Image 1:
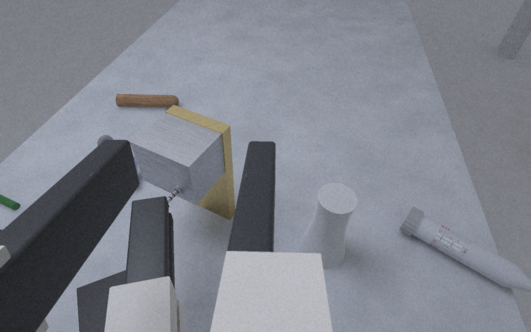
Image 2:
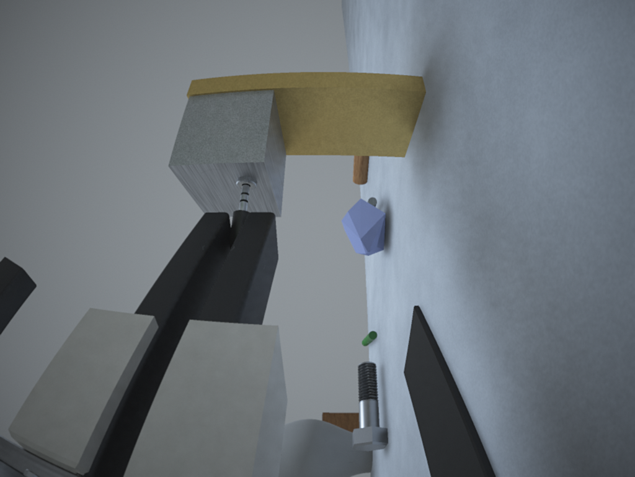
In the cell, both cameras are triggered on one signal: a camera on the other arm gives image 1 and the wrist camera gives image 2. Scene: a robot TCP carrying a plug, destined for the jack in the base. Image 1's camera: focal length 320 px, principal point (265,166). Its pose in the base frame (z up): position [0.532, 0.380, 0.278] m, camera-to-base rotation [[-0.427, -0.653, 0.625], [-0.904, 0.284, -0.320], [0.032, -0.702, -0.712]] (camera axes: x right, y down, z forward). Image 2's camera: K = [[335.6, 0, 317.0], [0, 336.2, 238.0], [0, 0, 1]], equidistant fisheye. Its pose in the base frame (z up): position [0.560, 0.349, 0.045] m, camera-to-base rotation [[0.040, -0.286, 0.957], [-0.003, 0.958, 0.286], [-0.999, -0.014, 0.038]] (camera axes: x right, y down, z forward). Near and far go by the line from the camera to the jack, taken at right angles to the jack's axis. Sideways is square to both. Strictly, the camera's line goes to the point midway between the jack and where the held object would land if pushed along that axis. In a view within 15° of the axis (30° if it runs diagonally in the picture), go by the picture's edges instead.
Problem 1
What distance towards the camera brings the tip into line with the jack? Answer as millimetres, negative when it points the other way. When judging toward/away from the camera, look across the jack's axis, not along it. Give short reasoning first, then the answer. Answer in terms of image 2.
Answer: Image 2: tip at (246,185), jack at (246,185)
Image 1: tip at (176,191), jack at (176,191)
Let g be the gap along the axis, d the offset away from image 2's camera, and s the offset to the right in image 2
s ≈ 0.0 mm
In image 2 it looks 0.1 mm out along the axis: 0.88 g + 0.48 d = 0.1
In image 1 it looks 0.1 mm across the axis (right is positive): -0.95 d + 0.3 s = 0.1
Solving: g = 0.2 mm, d = -0.1 mm
So: -0.1
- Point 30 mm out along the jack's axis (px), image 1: (150,218)
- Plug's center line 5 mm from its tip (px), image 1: (172,195)
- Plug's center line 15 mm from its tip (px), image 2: (242,216)
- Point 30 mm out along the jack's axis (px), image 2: (238,249)
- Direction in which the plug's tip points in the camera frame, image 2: [0.03, -0.94, 0.35]
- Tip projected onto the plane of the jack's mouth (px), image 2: (246,185)
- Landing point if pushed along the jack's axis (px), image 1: (176,191)
